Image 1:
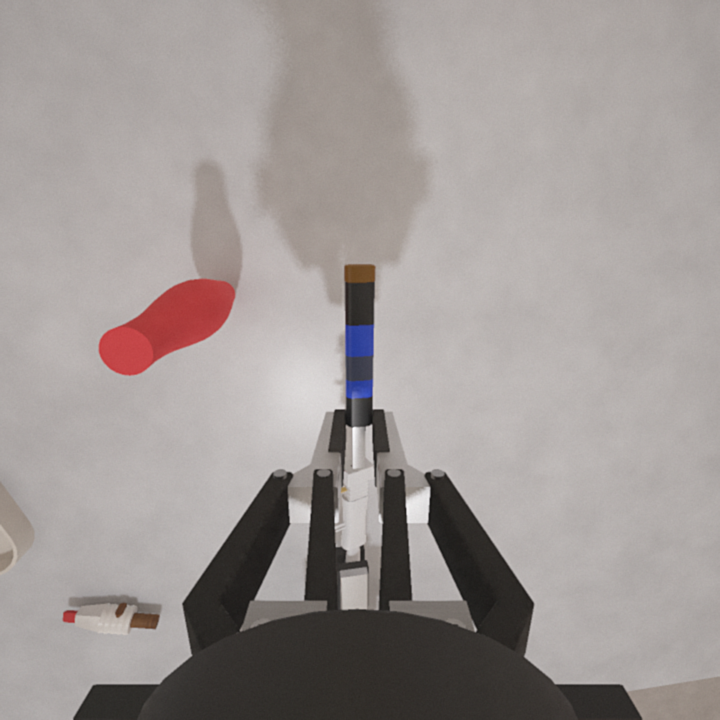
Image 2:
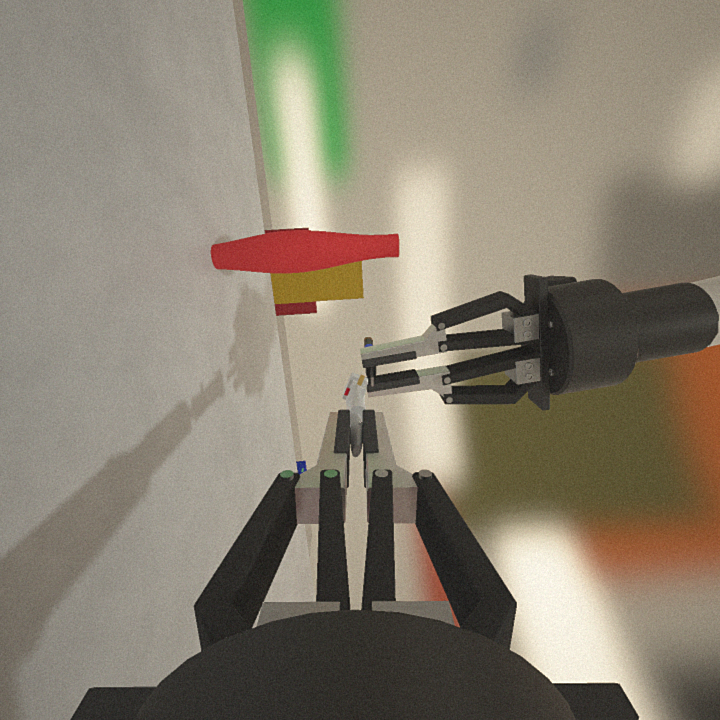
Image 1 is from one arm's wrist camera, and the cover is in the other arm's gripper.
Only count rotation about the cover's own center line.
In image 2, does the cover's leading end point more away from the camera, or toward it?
Away
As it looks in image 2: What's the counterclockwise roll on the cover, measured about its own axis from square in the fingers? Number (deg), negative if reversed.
-22
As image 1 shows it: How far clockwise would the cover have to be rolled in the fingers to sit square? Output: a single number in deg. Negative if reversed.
22
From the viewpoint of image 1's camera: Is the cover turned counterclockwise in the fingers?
Yes
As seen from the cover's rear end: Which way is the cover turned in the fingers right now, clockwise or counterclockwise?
Clockwise
